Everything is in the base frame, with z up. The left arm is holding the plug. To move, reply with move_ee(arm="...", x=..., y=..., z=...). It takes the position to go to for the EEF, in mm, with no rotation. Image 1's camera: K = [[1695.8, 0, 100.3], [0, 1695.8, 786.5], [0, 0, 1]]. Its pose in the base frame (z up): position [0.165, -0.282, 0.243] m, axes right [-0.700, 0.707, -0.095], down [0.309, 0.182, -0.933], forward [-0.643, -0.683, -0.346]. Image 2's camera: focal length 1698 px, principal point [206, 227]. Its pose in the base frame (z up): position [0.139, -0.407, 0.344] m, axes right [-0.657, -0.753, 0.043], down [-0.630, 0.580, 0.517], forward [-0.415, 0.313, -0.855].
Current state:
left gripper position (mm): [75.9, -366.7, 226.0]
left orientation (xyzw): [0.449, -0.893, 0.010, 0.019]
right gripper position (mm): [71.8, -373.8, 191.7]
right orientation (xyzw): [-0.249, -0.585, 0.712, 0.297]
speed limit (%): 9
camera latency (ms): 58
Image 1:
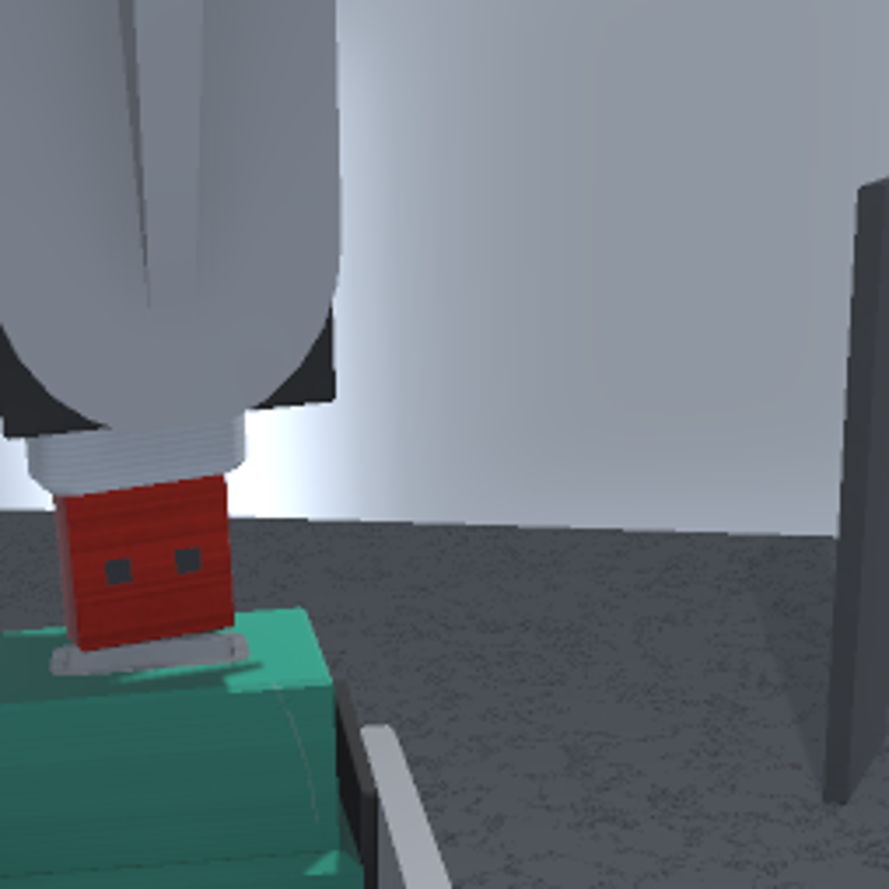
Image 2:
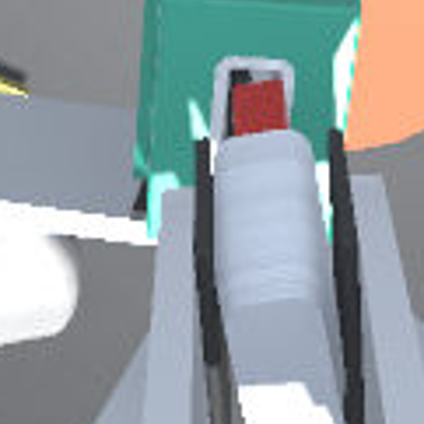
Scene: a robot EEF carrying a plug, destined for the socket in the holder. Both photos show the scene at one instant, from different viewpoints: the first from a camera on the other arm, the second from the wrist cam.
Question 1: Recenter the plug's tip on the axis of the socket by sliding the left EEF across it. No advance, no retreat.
move_ee(arm="left", x=77.3, y=-365.6, z=225.9)
